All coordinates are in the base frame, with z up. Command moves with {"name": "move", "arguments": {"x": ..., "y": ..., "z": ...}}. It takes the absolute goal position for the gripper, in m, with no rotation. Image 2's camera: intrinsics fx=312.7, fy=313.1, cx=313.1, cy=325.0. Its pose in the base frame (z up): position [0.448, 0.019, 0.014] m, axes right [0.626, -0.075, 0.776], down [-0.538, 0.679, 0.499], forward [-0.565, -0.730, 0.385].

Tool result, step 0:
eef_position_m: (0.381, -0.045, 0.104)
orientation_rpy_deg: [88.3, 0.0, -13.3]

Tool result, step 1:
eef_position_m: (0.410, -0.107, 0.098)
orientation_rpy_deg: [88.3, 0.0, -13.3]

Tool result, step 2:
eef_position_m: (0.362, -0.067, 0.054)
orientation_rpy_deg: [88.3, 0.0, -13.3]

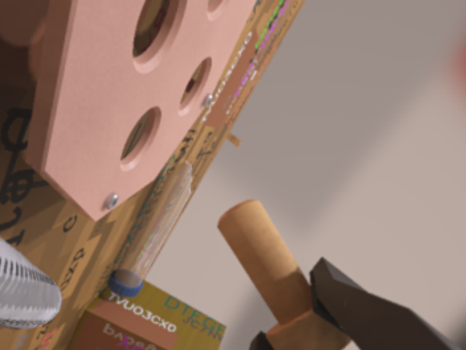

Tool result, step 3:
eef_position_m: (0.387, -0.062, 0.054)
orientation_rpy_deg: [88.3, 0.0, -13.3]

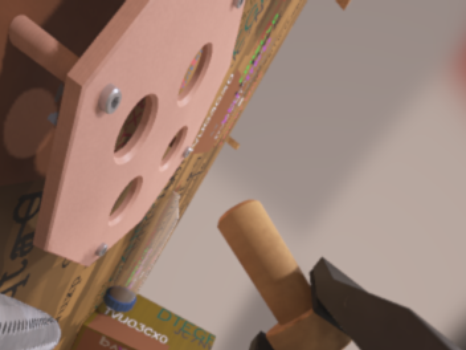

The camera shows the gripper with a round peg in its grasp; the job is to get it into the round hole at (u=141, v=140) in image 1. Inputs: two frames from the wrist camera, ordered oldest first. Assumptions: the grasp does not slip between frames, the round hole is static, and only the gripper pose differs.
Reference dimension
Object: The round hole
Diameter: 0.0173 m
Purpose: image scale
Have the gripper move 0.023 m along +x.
{"name": "move", "arguments": {"x": 0.410, "y": -0.062, "z": 0.054}}

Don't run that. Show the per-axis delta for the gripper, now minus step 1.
(-0.023, 0.045, -0.044)
